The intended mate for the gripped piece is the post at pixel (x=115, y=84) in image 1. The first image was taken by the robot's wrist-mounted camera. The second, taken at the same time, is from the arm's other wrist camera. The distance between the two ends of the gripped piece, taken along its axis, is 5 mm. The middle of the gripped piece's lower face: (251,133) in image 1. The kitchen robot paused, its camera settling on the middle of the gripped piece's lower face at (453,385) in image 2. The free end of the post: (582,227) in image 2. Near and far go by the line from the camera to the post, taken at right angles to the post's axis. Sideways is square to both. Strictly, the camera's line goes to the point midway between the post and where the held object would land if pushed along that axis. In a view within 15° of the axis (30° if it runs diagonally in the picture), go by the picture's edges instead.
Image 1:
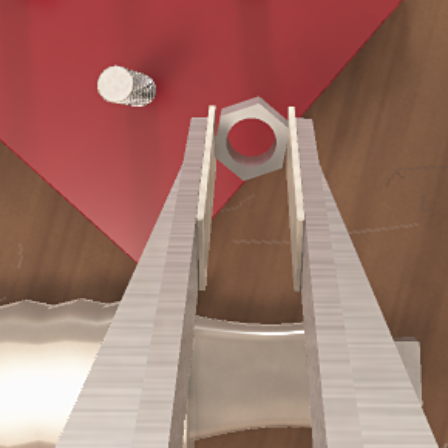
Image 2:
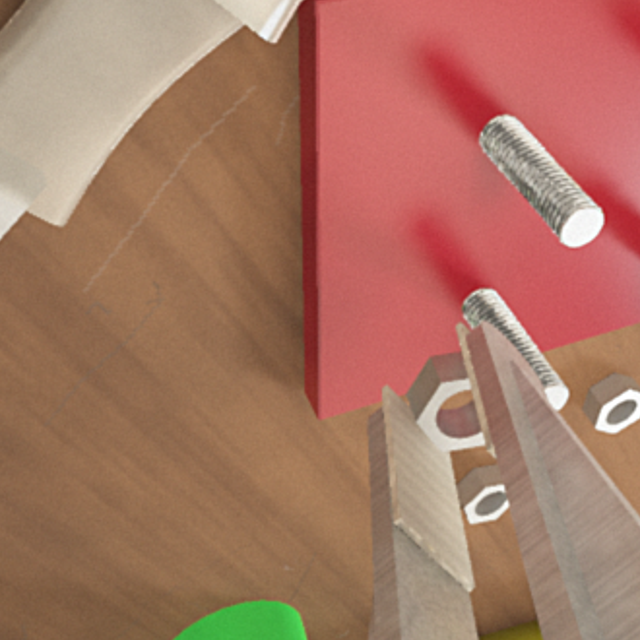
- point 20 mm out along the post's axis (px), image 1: (81,76)
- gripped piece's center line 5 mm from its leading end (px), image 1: (251,142)
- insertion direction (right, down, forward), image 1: [0.02, 0.06, 1.00]
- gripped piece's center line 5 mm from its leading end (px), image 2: (465,413)
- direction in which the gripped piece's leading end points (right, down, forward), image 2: [-0.20, -0.50, 0.84]
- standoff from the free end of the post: 0.010 m
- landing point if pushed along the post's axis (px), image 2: (415,326)
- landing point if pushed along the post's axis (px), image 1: (254,132)
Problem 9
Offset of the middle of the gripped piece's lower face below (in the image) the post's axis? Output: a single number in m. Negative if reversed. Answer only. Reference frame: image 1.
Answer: 0.008
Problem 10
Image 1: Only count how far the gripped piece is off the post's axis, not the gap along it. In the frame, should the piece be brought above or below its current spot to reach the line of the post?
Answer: Above
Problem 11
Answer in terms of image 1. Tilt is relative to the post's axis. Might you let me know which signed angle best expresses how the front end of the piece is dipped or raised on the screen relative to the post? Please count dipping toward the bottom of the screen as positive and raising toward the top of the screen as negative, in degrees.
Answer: -13.7°
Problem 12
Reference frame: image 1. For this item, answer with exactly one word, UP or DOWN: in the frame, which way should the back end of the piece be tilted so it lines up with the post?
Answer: UP
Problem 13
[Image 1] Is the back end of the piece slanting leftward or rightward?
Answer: It slants rightward.
